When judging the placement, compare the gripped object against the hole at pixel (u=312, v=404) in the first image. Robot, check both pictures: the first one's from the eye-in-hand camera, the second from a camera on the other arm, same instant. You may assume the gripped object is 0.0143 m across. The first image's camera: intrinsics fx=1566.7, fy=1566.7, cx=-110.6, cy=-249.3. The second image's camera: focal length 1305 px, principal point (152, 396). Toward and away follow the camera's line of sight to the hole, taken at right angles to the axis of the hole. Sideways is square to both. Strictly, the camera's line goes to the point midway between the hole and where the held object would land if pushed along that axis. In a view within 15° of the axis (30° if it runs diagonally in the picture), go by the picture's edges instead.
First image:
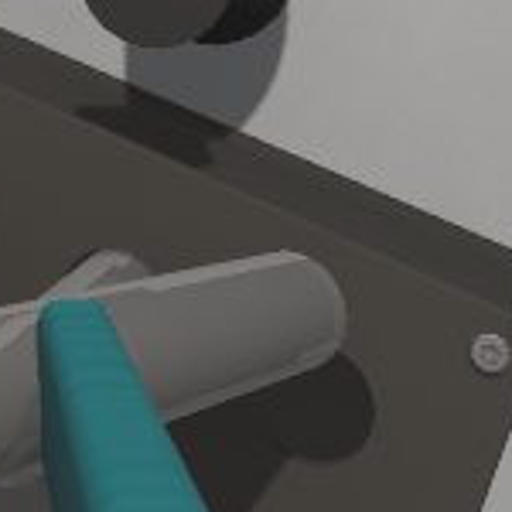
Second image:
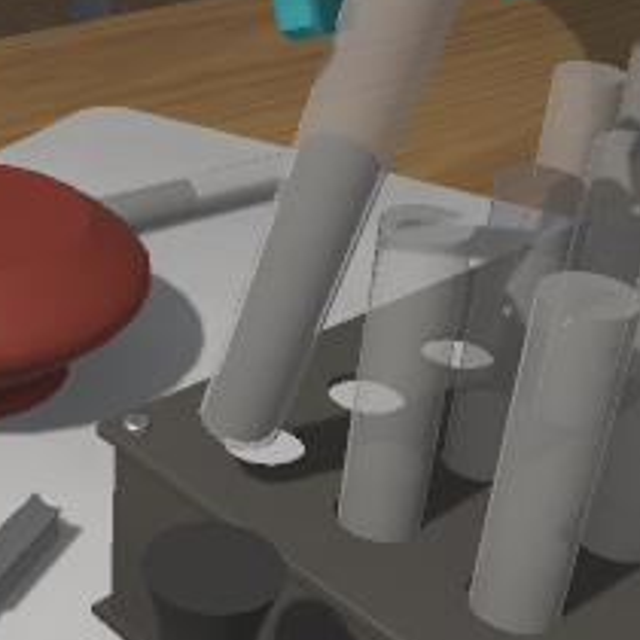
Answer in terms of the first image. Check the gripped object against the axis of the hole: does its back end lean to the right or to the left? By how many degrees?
left, 15.4 deg
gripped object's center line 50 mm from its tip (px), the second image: (328, 189)
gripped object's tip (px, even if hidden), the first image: (293, 309)
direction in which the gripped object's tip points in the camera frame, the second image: [-0.22, 0.71, 0.67]
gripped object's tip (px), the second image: (238, 423)
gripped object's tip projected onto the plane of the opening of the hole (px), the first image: (304, 289)
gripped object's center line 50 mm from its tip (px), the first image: (109, 361)
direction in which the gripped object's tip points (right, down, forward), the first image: [0.58, 0.18, 0.79]
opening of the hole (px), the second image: (264, 439)
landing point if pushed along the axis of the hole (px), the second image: (233, 479)
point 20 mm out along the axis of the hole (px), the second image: (273, 347)
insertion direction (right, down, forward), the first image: [0.36, 0.11, 0.93]
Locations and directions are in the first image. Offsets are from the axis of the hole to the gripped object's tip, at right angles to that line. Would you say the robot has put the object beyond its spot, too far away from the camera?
No
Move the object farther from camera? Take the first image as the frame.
Yes
